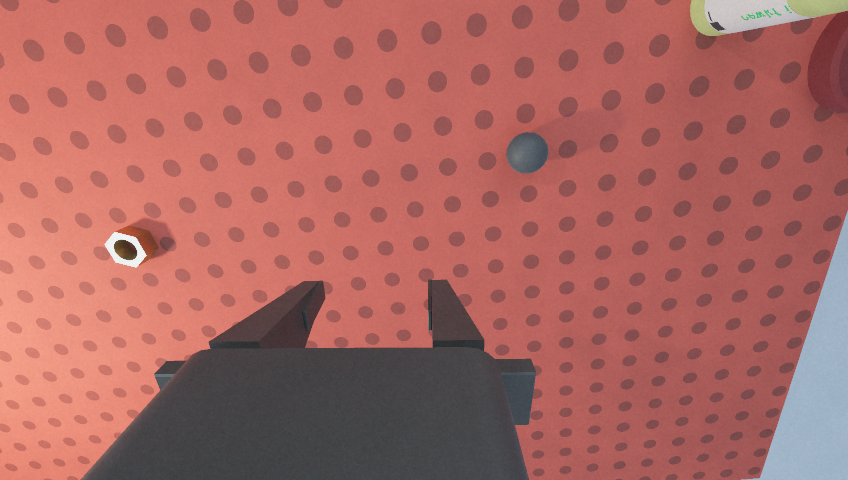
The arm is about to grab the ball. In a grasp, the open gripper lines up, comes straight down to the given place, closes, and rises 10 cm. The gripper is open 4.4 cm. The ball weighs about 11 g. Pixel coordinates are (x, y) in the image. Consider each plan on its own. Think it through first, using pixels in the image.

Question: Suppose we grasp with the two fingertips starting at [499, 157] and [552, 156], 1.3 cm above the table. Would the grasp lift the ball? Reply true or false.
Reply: Way in: clear.
The fingers overlap it by 2.0 cm from their tips.
Width at the pads: 3.2 cm
Once gripped, the pads press on it head-on.
Weight: about 11 g
Center of mass: [526, 153], 0.4 cm horizontally from the middle of where it's gripped
The pads can hold that.
Answer: true

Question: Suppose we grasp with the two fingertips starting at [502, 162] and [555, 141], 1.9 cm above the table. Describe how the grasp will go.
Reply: Way in: clear.
The fingers overlap it by 1.3 cm from their tips.
Width at the pads: 3.1 cm
Once gripped, the pads press on it about 10° from head-on.
Weight: about 11 g
Center of mass: [526, 153], 0.1 cm horizontally from the middle of where it's gripped
The pads can hold that.
Answer: It's held firmly, and lifts cleanly.

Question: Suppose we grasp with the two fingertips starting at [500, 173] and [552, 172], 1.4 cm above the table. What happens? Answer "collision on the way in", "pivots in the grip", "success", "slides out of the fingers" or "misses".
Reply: Way in: clear.
The fingers overlap it by 1.3 cm from their tips.
They meet a corner or a slope.
That's too steep for friction to hold.
Answer: slides out of the fingers

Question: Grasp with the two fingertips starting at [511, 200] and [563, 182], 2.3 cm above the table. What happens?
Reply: Way in: clear.
Between the pads: nothing. They close 1.2 cm to the side of it.
Answer: The fingers miss it, and close on air.

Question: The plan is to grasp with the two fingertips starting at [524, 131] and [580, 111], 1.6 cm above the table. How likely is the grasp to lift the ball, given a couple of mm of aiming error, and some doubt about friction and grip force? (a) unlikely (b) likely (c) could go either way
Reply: Way in: a finger hits the ball at [525, 139].
Answer: a
